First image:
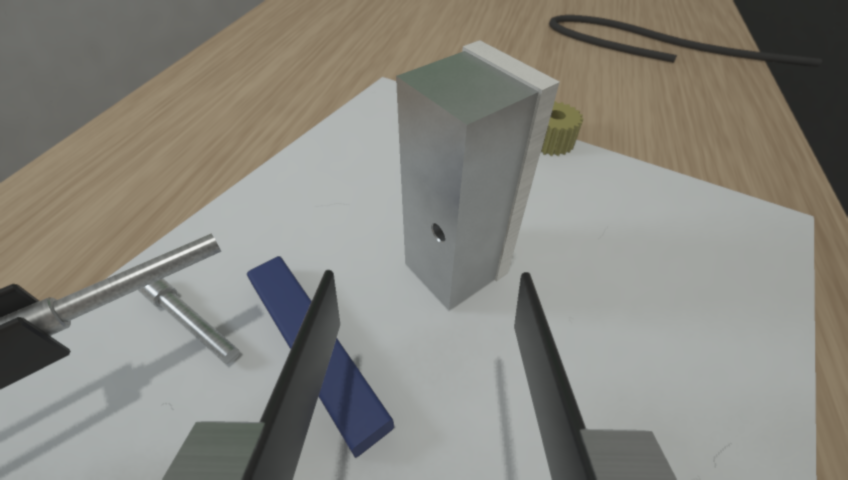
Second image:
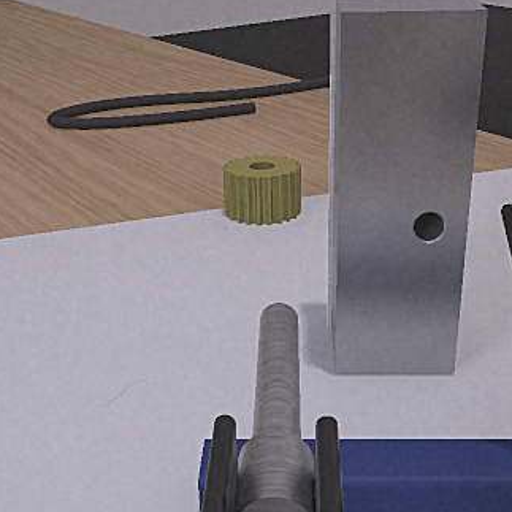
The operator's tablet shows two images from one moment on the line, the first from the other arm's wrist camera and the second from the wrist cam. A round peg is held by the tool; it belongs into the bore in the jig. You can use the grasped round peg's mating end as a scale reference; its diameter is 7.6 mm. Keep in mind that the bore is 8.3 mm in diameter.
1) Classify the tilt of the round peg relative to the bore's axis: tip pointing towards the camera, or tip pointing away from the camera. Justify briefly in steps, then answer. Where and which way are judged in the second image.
If it were straight, the round peg would be seen about 27° from end-on
It's seen about 25° from end-on
Its tail end leans 27 - 25 = 2° towards the camera, so its tip points away from the camera
So: away
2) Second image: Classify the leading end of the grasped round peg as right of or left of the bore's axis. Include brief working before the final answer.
Tip at [279, 320], bore at [429, 227]
Gap along the axis ≈ 72.9 mm
Pushed straight in, it lands at [283, 198]
Its miss has a component of 138.6 px left
Scale that way ≈ 3.69 px/mm
Offset = 138.6 / 3.69 = 37.6 mm
So: left
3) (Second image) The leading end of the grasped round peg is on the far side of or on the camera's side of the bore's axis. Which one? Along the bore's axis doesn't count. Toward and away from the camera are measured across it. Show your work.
The second image: tip at [279, 320], bore at [429, 227]
The first image: tip at [216, 242], bore at [438, 233]
Let g be the gap along the axis, d the offset away from the second image's camera, and s the offset to the right in the second image
s ≈ -37.6 mm
In the second image it looks 6.8 mm out along the axis: 0.38 g + 0.91 d + 0.18 s = 6.8
In the first image it looks 72.2 mm out along the axis: 0.9 g + 0.31 d - 0.31 s = 72.2
Solving: g = 72.6 mm, d = -15.4 mm
So: camera's side
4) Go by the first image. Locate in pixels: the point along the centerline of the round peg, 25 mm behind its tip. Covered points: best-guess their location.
[143, 275]
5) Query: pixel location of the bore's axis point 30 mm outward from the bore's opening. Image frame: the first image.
[375, 269]
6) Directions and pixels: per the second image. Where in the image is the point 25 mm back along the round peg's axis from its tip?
[277, 381]
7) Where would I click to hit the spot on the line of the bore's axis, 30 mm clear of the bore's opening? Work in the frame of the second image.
[445, 271]
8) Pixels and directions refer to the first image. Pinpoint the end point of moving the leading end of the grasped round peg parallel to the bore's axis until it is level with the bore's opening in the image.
[381, 165]
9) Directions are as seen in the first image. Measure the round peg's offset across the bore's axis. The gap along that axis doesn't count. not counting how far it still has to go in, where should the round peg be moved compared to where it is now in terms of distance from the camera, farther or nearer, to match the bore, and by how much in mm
nearer, 19.5 mm
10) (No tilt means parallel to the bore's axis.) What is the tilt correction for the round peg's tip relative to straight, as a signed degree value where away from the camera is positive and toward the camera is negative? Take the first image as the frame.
-2°
